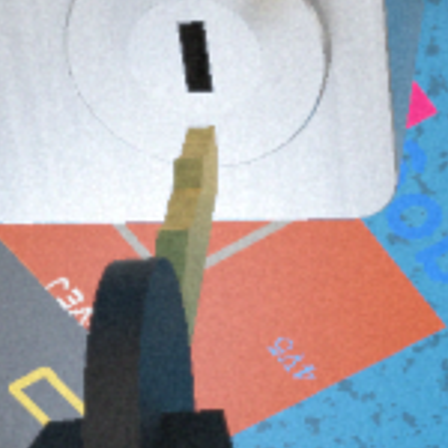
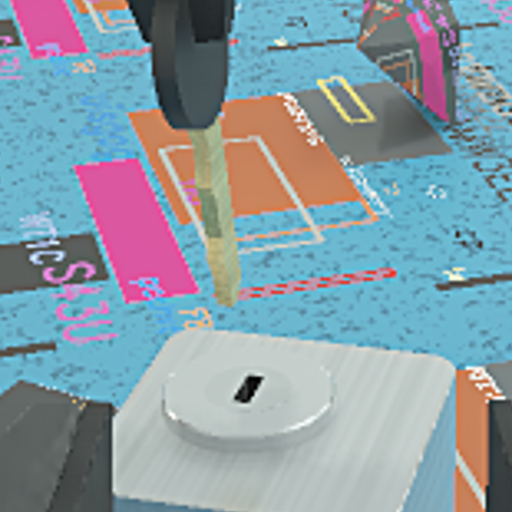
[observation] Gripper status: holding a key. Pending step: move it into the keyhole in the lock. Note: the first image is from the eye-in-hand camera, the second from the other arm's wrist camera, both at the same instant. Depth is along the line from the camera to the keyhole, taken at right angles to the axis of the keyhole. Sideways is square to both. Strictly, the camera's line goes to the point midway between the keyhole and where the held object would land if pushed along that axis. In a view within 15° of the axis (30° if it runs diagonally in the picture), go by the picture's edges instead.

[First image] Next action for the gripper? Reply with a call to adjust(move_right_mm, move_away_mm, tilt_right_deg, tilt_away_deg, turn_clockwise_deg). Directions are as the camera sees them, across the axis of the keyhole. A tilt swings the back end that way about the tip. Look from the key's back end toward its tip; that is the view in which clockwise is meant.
adjust(-3.7, 0.2, -5, 3, 0)
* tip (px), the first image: (202, 137)
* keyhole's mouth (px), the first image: (195, 57)
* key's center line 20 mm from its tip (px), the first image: (180, 248)
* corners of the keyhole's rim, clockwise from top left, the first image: (176, 21), (204, 21), (213, 92), (187, 92)
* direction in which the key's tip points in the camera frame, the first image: [-0.08, -0.46, 0.89]
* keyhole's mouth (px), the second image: (248, 389)
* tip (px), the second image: (227, 302)
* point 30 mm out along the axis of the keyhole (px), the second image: (242, 224)
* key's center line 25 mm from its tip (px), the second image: (207, 161)
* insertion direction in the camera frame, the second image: [0.01, 0.92, 0.39]
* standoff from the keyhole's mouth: 14.9 mm
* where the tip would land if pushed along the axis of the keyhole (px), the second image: (231, 382)
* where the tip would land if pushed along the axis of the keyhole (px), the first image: (228, 68)
